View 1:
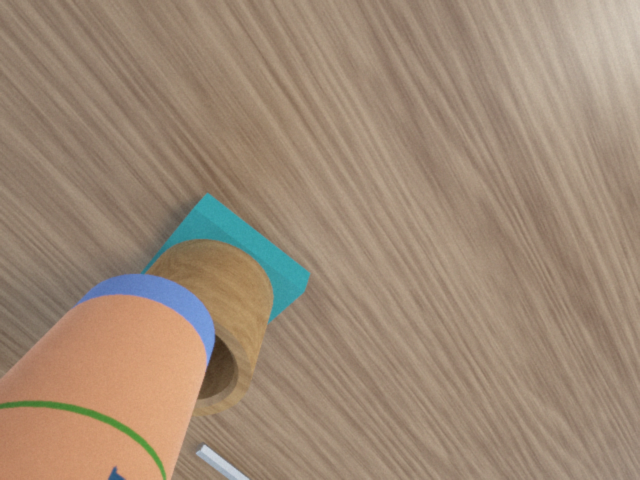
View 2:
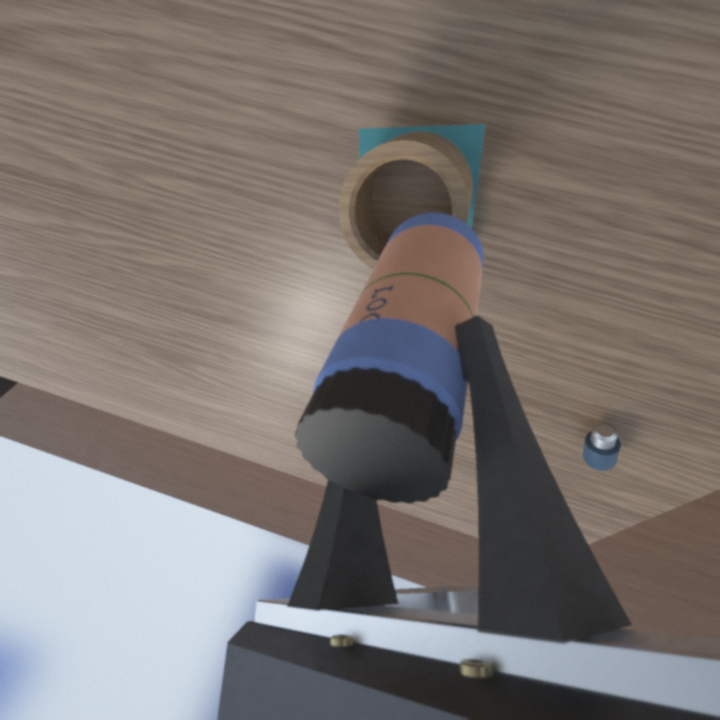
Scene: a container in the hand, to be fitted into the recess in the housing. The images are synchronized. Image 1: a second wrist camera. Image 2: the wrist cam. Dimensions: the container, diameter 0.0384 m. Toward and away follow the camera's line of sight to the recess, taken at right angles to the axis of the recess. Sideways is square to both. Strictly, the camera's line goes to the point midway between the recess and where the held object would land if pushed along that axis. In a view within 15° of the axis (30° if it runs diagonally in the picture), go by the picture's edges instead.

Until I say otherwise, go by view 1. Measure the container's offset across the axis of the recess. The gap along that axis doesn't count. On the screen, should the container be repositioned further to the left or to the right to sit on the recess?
It should be repositioned further to the right.
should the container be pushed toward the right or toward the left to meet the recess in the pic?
toward the right
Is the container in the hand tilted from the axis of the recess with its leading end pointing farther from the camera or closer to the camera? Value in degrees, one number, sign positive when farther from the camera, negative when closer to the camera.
+8
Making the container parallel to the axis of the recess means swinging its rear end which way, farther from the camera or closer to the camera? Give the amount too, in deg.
farther, 8°
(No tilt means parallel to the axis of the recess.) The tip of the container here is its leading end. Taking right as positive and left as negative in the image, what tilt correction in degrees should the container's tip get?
3°
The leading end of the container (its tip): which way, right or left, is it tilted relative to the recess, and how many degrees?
Left, 3°
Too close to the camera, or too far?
Too close.
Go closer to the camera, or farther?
Farther.
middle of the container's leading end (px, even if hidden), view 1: (149, 327)
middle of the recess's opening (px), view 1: (173, 365)
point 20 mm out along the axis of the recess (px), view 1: (144, 420)
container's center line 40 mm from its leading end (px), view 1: (71, 456)
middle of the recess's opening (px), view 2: (400, 215)
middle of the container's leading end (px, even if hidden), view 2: (433, 258)
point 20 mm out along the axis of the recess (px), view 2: (390, 230)
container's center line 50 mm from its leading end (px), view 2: (408, 336)
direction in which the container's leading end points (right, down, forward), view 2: [0.30, -0.67, 0.68]
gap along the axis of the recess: 5.2 mm
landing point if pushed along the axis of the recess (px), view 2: (435, 253)
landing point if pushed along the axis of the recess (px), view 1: (157, 316)
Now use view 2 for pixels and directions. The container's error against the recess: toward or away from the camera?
Away
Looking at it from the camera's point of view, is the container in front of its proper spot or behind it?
behind
